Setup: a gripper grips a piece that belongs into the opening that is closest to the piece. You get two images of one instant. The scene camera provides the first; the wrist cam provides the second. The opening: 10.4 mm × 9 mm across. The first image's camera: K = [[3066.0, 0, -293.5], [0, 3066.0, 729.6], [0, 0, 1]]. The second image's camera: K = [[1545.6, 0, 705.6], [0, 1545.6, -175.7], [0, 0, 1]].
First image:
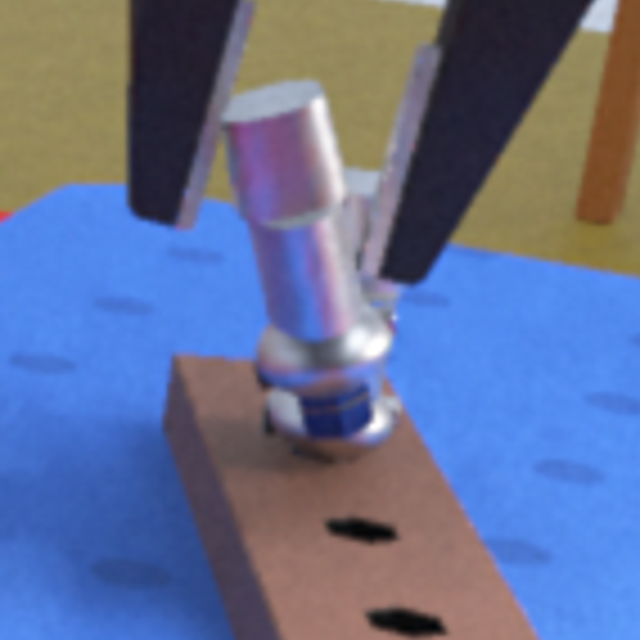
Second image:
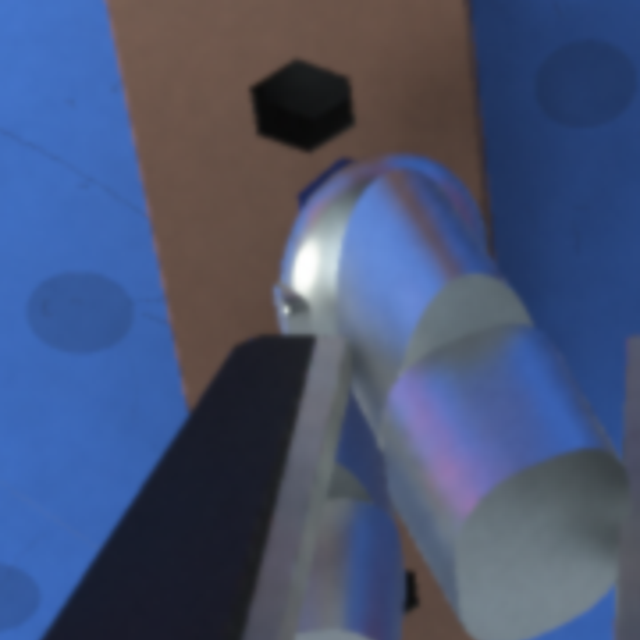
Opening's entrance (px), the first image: [361, 530]
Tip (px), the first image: [339, 426]
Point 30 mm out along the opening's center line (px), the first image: [400, 309]
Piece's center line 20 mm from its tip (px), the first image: [309, 282]
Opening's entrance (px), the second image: [303, 106]
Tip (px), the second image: [347, 201]
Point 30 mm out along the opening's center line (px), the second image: [271, 314]
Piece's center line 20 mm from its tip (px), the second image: [423, 333]
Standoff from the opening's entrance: 13.1 mm
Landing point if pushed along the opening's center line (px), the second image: [354, 120]
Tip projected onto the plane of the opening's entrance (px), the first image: [323, 521]
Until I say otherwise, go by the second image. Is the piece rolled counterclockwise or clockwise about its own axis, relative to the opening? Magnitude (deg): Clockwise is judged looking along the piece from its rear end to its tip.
0°
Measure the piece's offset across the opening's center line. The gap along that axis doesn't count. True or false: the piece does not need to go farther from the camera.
True
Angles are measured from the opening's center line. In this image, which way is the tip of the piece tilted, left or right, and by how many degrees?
Left, 20 degrees
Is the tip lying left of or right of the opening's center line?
Right
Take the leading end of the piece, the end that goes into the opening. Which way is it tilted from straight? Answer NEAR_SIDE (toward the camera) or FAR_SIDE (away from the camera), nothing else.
FAR_SIDE
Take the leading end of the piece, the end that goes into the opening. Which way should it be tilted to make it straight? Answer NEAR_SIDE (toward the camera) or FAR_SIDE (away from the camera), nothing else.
NEAR_SIDE
